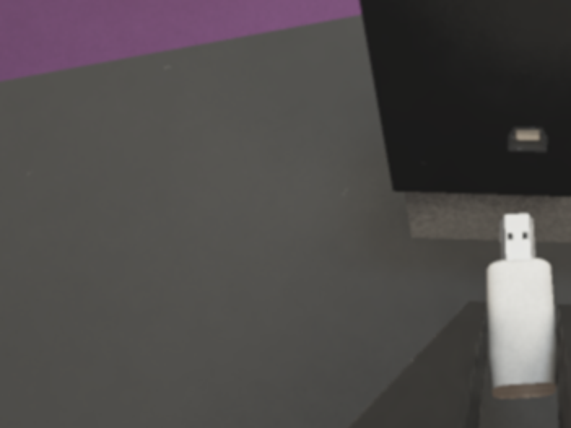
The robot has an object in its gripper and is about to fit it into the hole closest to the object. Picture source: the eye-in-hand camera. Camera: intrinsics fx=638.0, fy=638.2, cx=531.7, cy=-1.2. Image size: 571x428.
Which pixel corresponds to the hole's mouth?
x=527, y=139
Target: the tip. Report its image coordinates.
x=516, y=220
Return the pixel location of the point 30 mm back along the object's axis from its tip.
x=522, y=354
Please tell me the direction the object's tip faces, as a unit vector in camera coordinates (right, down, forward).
[-0.06, -0.70, 0.71]
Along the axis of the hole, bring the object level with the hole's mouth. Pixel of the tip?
x=520, y=138
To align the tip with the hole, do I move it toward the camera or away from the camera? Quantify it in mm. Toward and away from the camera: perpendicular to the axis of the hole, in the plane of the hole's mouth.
0 mm
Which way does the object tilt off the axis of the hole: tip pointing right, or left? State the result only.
Left
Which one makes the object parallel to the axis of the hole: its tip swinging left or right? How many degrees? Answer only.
Right, 5 degrees
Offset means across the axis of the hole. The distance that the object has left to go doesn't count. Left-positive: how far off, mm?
2 mm
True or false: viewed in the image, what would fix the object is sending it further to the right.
True
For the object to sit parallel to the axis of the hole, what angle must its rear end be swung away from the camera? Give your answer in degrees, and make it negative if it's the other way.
-7
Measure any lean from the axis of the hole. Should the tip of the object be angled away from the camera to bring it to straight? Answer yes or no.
yes
